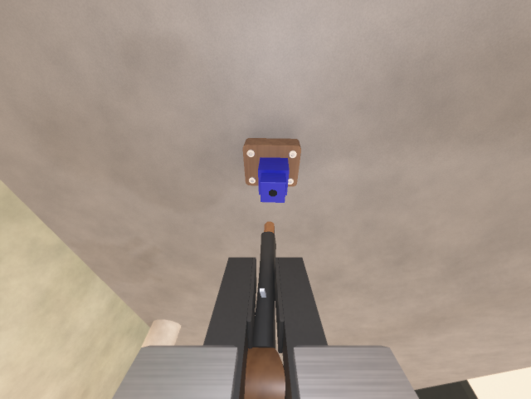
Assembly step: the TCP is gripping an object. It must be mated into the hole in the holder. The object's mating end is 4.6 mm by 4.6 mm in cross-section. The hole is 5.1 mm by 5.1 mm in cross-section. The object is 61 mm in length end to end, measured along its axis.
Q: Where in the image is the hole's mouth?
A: (272, 193)

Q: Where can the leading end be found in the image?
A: (269, 224)

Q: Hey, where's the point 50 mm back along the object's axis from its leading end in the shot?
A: (263, 364)

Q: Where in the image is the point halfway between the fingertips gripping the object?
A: (265, 270)

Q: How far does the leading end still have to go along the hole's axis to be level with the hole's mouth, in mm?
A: 25.7 mm

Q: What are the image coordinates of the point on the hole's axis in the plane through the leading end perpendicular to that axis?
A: (272, 224)

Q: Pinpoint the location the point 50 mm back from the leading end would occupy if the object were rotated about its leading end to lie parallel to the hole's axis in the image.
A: (263, 364)

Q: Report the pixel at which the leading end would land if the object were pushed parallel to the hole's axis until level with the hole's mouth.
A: (270, 192)
